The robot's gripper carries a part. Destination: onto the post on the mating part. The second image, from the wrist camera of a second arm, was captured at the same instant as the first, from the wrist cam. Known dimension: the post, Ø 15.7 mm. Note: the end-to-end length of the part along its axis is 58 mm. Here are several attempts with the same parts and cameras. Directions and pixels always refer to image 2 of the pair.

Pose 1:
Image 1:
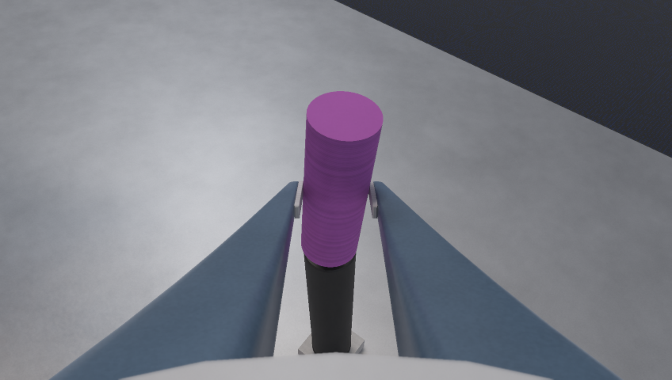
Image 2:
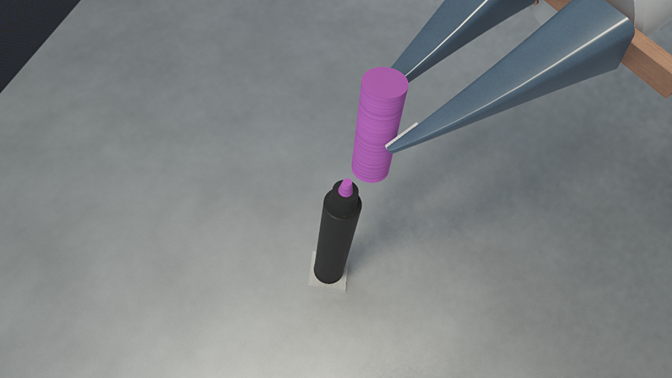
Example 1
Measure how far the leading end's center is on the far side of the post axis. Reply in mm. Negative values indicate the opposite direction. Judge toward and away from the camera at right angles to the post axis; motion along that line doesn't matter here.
10
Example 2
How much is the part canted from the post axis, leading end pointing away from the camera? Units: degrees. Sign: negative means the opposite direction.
-3
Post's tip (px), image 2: (347, 182)

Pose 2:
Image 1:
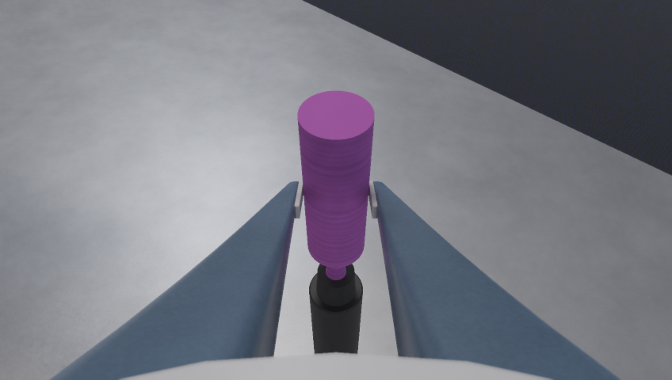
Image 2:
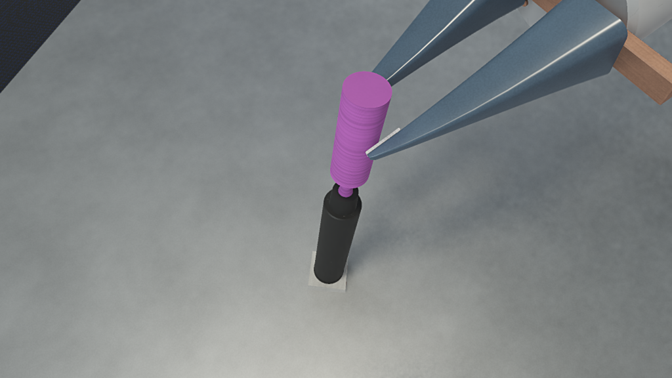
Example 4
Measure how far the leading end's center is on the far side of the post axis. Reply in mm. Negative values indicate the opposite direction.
0
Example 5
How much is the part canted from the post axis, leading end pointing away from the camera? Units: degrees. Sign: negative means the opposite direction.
0
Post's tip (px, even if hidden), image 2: (347, 182)

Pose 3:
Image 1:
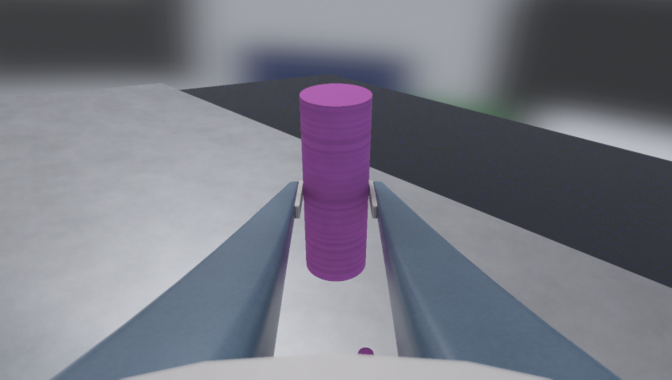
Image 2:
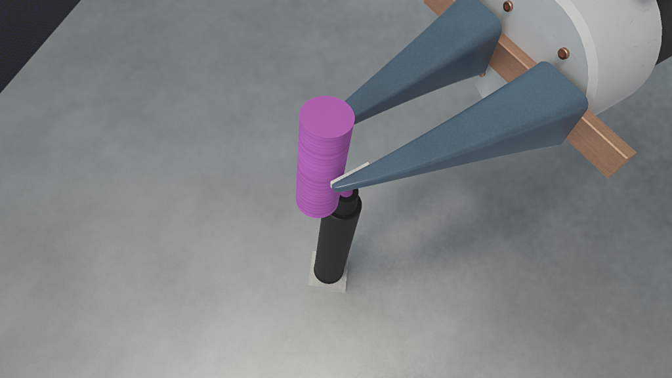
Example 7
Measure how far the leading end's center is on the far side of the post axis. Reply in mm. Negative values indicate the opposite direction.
-23
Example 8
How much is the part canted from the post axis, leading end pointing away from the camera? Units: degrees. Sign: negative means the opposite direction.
0
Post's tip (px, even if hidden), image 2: (347, 182)

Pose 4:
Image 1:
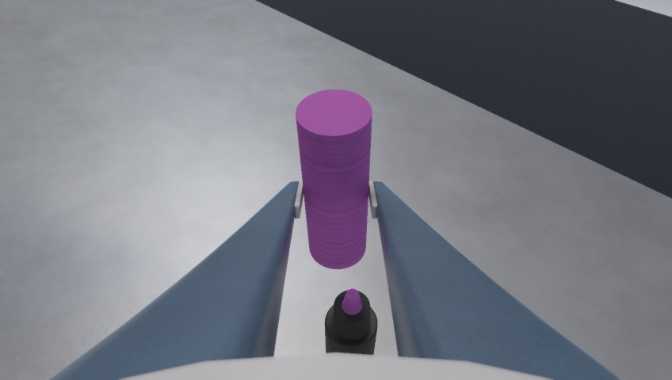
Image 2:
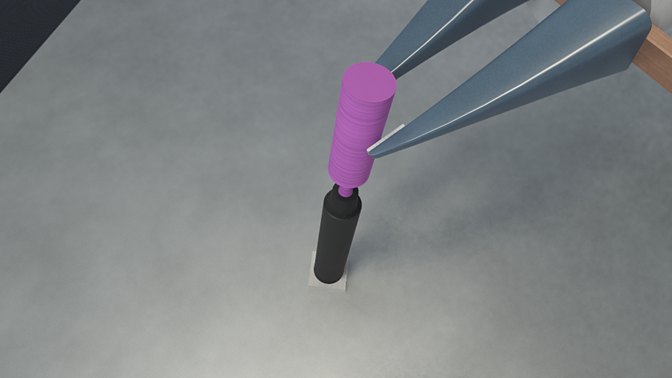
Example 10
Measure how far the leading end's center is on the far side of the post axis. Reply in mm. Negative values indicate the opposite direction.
-8
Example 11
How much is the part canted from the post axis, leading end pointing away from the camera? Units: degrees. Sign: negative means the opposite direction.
1
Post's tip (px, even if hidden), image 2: (347, 182)

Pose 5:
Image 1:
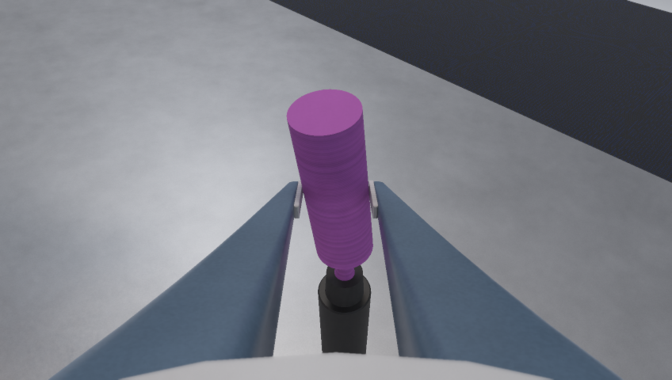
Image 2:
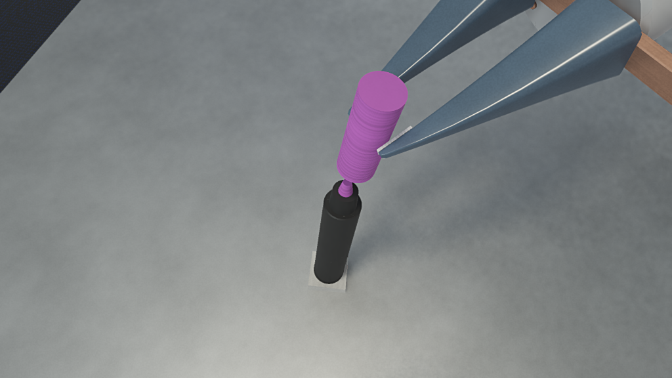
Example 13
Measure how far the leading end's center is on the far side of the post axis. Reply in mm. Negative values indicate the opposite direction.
2
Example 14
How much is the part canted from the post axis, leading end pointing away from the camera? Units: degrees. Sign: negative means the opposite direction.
4
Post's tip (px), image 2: (347, 182)

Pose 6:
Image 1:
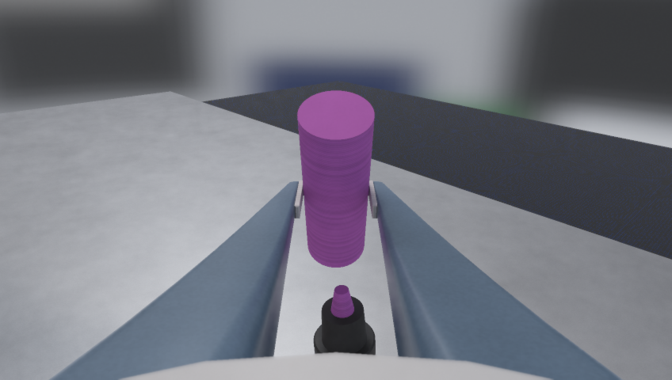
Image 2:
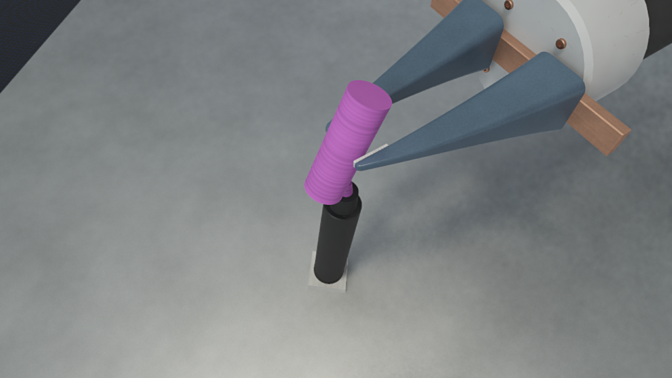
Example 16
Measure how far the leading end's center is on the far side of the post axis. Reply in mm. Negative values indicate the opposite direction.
-12
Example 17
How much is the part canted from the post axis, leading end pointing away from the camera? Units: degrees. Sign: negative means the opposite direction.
-15
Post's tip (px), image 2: (347, 182)
